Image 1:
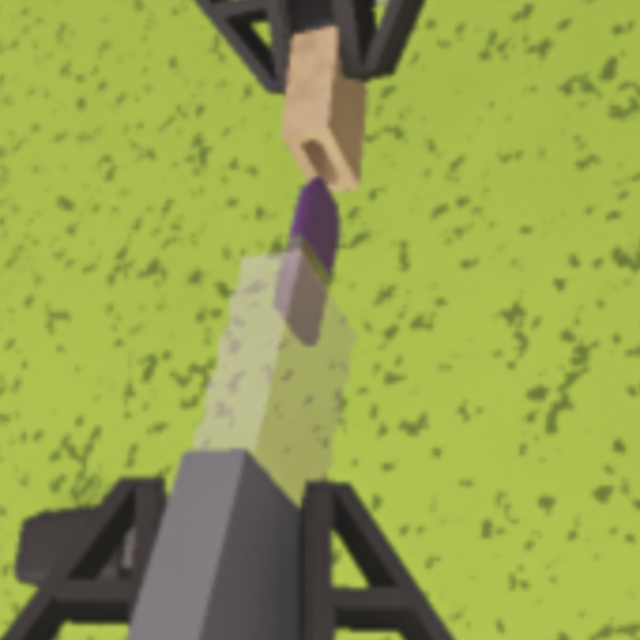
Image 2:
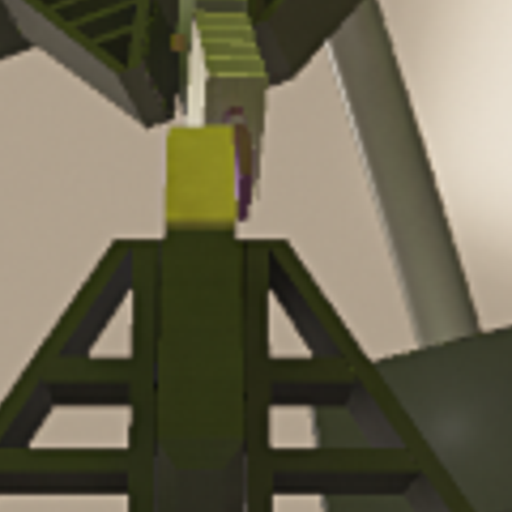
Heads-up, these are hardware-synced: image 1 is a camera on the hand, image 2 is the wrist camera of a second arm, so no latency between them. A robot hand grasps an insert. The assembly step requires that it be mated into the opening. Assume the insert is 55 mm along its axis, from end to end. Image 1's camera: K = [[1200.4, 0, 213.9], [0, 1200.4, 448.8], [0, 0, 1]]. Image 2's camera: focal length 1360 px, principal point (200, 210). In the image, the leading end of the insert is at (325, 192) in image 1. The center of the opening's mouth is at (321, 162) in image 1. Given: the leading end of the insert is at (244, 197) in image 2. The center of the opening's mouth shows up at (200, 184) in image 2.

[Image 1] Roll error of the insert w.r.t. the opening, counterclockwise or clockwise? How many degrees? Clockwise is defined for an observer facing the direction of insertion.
counterclockwise, 4 deg

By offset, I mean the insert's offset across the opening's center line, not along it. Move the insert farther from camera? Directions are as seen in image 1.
Yes

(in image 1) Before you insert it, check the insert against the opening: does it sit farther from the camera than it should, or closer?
Closer

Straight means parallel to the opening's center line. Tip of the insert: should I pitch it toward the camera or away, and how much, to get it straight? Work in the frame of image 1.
Toward, 3°

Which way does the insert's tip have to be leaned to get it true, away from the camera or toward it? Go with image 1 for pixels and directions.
Toward

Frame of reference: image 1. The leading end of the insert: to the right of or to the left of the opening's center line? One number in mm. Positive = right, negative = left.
+0.8

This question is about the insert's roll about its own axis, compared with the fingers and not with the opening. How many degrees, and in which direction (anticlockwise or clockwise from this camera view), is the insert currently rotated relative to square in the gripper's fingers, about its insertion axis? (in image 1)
27°, anticlockwise

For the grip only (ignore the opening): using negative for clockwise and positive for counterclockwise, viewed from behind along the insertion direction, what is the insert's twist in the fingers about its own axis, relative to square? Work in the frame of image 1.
27°

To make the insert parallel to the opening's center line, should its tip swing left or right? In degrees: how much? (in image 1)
left, 6 deg

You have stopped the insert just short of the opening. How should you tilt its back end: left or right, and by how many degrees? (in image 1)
Right, 6°
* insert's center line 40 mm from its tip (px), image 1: (246, 536)
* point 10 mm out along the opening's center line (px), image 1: (313, 235)
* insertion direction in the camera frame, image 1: [0.12, -0.91, 0.40]
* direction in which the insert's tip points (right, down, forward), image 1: [0.22, -0.87, 0.44]
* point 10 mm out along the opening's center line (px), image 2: (200, 128)
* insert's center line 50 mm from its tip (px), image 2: (206, 25)
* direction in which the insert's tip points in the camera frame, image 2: [0.07, 0.46, -0.89]
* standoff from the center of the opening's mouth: 10.9 mm
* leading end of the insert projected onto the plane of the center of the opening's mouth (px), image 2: (248, 261)
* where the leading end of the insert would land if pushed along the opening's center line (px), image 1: (333, 110)
